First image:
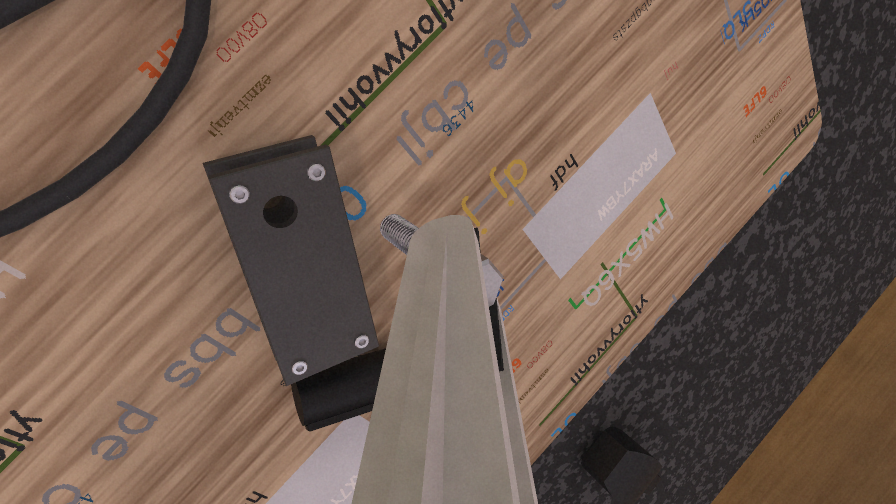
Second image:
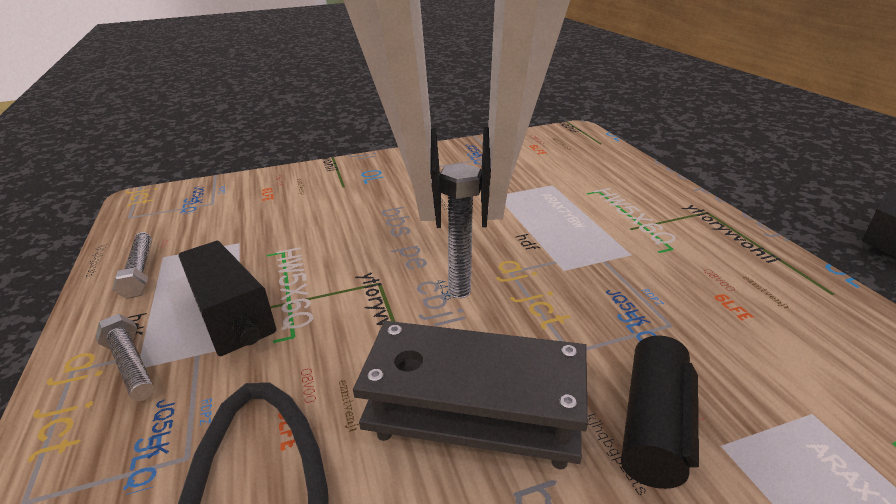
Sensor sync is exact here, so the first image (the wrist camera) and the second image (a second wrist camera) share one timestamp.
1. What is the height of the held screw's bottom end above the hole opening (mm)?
7.5
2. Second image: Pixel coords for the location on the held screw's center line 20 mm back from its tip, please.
[460, 242]
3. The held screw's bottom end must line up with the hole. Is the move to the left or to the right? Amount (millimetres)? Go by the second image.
18.0 mm left
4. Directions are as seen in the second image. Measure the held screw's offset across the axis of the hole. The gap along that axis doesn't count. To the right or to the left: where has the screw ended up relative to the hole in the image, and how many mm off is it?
To the right, 18.0 mm
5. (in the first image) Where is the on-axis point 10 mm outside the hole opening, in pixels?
[289, 223]
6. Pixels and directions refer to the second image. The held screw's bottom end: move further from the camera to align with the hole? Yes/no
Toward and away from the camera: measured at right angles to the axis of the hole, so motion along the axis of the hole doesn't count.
no
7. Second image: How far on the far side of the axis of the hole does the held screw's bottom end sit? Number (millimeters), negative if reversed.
23.7
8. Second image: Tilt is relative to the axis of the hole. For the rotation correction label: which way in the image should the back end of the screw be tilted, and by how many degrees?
Left, 2°
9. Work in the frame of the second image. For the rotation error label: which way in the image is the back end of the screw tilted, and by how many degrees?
Right, 2°
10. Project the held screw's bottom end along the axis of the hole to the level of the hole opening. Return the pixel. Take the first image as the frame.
[382, 218]
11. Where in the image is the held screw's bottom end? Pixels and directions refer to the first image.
[391, 226]
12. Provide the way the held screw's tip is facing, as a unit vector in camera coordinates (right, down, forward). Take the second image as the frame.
[0.00, 0.86, 0.52]
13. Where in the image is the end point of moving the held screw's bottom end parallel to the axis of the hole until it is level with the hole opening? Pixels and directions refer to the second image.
[459, 308]
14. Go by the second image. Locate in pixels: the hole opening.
[408, 360]
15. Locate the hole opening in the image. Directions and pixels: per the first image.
[280, 212]
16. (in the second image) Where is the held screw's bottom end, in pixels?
[459, 292]
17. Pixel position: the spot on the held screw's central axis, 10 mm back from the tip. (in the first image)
[407, 237]
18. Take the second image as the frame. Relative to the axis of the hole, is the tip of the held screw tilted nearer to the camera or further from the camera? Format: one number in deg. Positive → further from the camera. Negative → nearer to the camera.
-2
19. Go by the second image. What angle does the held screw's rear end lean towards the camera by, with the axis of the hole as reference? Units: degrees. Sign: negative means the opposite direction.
-2
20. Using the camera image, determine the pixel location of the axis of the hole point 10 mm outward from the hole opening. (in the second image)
[406, 337]
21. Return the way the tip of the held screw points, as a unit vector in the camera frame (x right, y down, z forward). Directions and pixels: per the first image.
[-0.52, -0.35, 0.78]
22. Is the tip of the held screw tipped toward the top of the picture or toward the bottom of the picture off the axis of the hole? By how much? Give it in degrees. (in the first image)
1° up
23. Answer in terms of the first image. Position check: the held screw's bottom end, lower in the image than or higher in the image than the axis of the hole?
lower
